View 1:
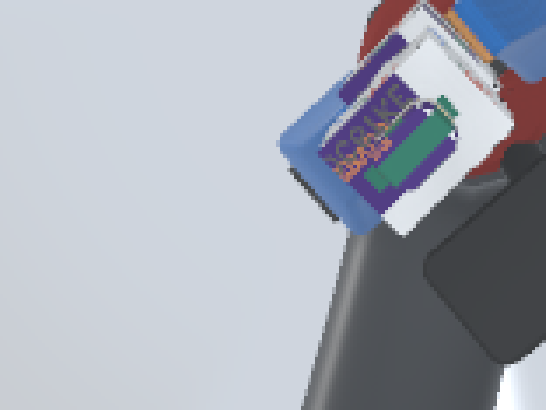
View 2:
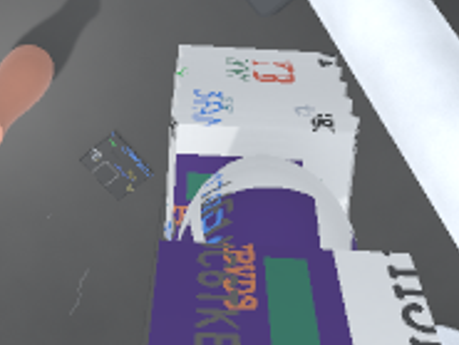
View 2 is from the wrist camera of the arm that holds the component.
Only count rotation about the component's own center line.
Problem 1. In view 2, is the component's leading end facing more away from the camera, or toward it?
Away
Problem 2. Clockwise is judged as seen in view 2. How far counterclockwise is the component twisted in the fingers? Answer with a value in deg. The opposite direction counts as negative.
-3.5
